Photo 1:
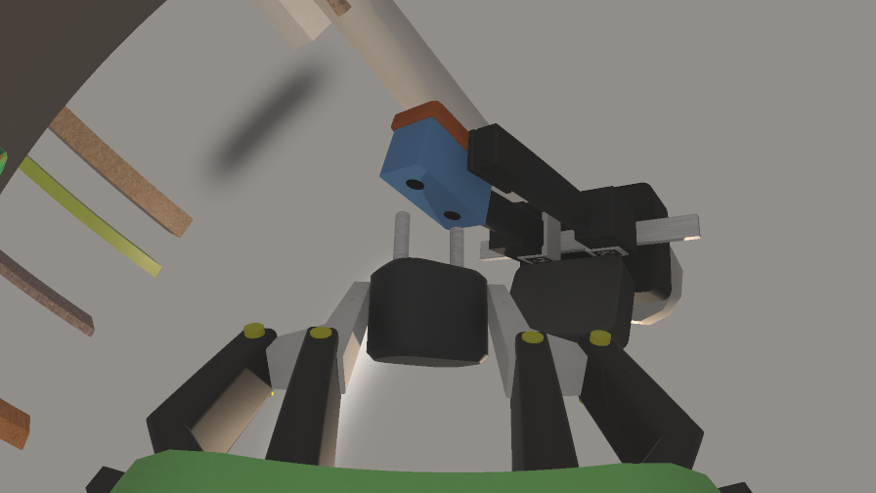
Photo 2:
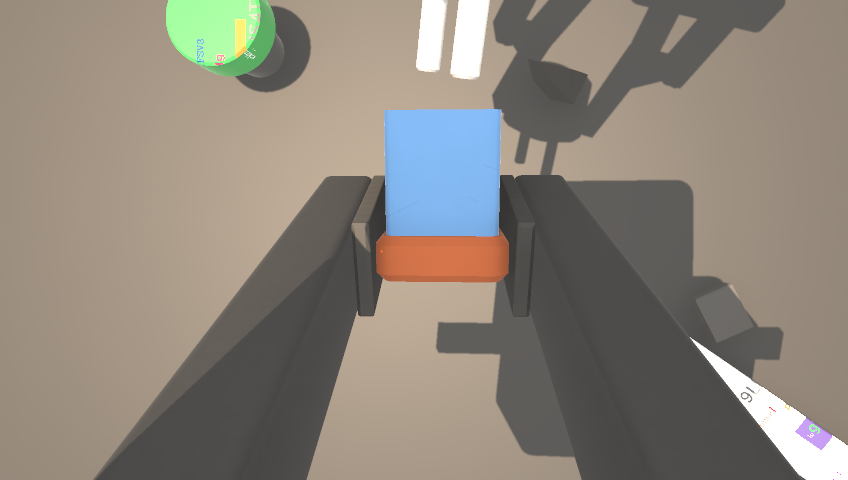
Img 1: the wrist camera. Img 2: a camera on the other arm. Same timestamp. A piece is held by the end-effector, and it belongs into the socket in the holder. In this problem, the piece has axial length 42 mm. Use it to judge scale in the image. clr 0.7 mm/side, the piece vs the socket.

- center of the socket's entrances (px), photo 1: (434, 200)
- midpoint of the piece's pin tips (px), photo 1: (430, 221)
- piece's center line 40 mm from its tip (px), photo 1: (427, 354)
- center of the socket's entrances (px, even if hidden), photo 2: (443, 117)
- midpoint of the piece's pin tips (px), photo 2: (444, 74)
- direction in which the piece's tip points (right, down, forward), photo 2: [-0.11, 0.94, 0.33]
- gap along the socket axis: 6.9 mm
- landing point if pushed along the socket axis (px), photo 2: (444, 117)
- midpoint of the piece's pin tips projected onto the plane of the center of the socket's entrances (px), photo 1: (435, 201)
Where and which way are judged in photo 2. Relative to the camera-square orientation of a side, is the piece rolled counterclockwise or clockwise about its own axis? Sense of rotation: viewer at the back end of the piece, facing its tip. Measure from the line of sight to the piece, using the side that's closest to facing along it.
counterclockwise
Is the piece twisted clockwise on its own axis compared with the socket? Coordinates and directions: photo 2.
no
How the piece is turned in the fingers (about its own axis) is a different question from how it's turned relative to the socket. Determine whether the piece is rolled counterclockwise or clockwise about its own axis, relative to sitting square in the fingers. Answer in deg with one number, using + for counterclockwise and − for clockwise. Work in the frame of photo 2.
-31
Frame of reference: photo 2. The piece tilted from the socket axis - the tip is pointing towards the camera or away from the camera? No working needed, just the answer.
away
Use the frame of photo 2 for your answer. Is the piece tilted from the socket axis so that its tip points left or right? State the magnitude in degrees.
left, 7°
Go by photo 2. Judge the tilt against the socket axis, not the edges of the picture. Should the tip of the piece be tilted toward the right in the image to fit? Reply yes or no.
yes
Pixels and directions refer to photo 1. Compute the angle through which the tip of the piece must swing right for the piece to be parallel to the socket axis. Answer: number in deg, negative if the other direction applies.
+11
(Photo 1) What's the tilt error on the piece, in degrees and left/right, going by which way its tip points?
11° left
